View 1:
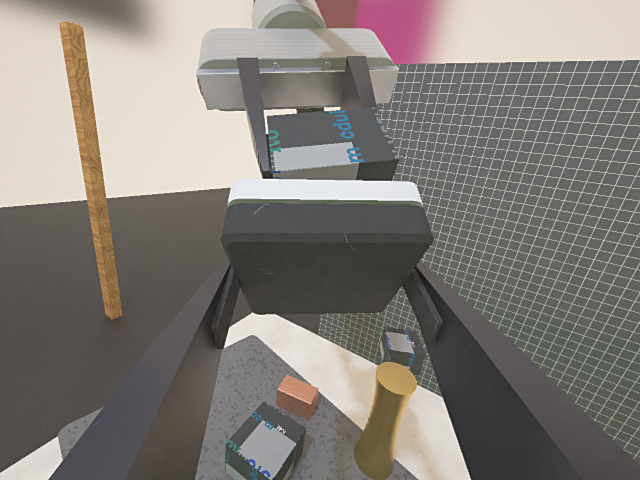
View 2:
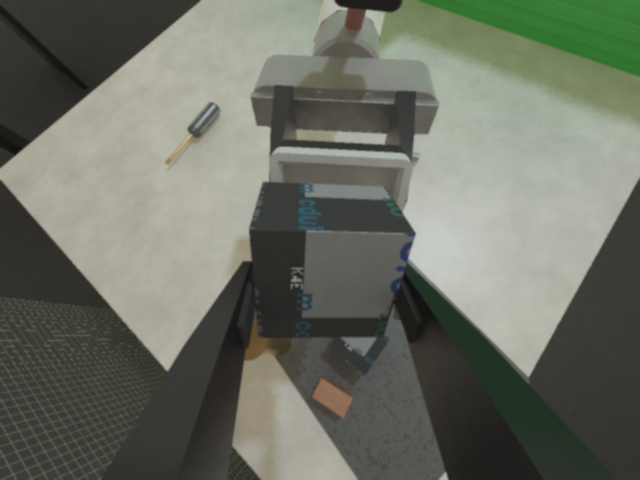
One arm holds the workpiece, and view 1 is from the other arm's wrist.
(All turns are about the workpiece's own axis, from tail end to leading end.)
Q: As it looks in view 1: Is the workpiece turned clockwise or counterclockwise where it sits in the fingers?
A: Counterclockwise

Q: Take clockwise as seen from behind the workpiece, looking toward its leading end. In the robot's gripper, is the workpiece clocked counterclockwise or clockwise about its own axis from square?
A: Clockwise
